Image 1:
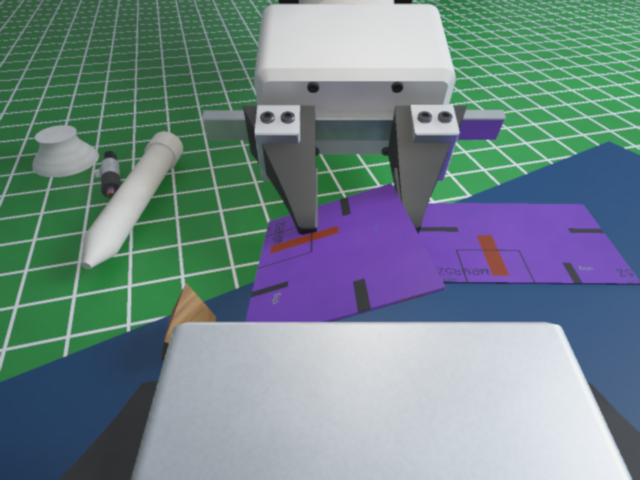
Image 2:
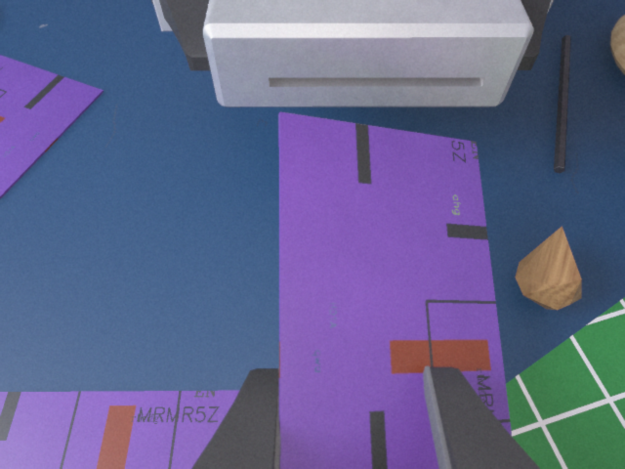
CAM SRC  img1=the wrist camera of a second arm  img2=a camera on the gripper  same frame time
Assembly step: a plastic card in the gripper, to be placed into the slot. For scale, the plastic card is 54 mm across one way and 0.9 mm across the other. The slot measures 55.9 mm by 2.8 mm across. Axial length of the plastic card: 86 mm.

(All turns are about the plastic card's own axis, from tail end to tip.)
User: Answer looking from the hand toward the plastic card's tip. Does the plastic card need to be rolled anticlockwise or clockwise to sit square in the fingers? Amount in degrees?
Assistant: 18° anticlockwise
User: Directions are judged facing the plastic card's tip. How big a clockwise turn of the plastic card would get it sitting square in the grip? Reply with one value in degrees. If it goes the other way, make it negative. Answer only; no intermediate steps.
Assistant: 18
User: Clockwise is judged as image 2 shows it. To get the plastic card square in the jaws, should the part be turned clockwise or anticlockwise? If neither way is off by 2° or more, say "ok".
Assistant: Anticlockwise
